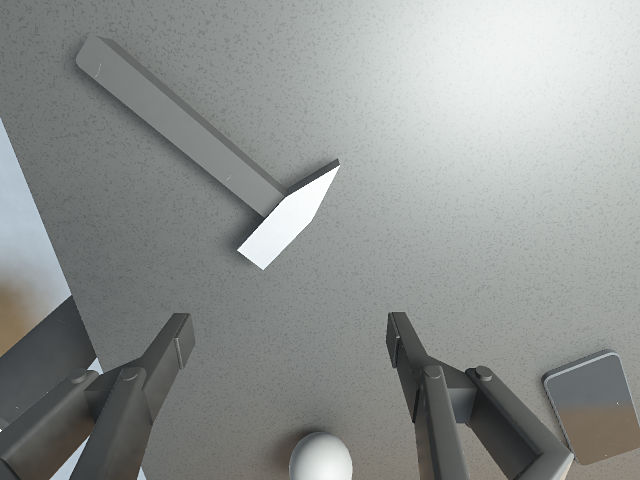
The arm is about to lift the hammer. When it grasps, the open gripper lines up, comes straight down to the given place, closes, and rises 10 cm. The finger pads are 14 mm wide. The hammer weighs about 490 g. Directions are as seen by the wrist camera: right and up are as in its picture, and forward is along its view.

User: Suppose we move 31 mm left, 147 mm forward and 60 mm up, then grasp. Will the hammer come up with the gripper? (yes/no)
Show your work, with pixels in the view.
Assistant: Open fingertips: (218, 206) and (313, 206)
Their height above the table: 12 mm
Way in: a finger hits the hammer at (314, 209).
Answer: no

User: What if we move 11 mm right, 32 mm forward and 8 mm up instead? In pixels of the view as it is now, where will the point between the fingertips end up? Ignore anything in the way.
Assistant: (318, 295)

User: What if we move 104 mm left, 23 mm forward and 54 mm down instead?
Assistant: (63, 434)

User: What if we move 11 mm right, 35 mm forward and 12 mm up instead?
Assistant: (318, 286)

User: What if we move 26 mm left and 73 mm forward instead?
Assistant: (255, 297)

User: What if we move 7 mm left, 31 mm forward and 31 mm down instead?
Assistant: (280, 377)

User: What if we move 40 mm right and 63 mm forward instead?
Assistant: (369, 300)

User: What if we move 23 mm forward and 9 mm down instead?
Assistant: (294, 336)

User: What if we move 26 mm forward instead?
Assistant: (295, 314)
